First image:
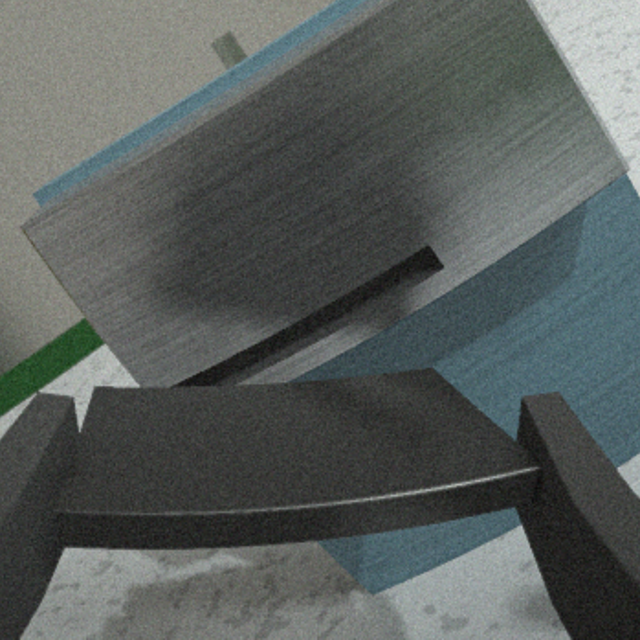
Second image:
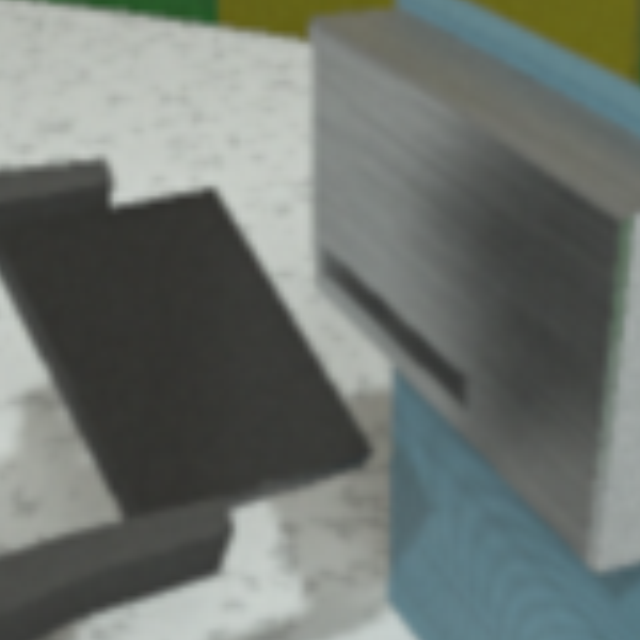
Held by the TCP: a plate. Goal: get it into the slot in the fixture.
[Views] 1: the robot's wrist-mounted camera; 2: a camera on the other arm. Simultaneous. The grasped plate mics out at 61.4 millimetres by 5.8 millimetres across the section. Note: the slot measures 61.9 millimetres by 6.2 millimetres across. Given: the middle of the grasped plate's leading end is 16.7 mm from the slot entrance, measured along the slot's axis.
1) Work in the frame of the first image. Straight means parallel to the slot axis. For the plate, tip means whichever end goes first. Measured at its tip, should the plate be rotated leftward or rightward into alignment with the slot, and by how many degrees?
Rightward, 8.9°

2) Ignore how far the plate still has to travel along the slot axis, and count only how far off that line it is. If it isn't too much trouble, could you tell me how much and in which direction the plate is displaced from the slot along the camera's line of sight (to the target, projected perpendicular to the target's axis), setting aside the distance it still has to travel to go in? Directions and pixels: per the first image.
4.8 mm away from the camera

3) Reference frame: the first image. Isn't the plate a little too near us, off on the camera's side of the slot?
No

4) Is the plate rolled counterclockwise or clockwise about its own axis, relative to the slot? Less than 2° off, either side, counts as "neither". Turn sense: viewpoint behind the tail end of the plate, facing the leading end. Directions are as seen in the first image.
Clockwise

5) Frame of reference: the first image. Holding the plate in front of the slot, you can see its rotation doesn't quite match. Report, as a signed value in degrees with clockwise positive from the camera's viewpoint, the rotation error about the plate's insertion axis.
+32.5 degrees

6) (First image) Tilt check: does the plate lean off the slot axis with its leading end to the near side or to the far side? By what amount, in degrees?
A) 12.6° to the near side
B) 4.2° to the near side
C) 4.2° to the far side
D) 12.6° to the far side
D

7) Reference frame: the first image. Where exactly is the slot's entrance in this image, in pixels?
(302, 334)

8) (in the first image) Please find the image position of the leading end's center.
(267, 397)

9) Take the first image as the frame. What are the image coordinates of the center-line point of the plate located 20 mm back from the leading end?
(282, 441)

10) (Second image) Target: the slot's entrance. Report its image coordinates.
(387, 319)

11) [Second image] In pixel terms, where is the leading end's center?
(286, 321)

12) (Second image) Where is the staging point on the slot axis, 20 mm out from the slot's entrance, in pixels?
(285, 339)

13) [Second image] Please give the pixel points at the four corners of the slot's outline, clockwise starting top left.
(321, 243), (466, 378), (465, 411), (322, 271)

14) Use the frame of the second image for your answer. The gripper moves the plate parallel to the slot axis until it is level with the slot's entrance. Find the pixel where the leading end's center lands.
(370, 306)

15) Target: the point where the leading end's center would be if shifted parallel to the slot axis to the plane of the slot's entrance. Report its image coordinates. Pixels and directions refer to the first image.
(271, 353)

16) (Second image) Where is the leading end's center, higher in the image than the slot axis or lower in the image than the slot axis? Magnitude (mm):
3.0 mm higher

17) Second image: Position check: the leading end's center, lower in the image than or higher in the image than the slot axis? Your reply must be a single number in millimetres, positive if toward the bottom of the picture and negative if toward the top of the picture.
-3.0

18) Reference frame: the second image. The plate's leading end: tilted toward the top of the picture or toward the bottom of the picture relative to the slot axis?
Up

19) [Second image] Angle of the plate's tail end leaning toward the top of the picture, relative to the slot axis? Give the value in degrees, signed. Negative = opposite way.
-2.6
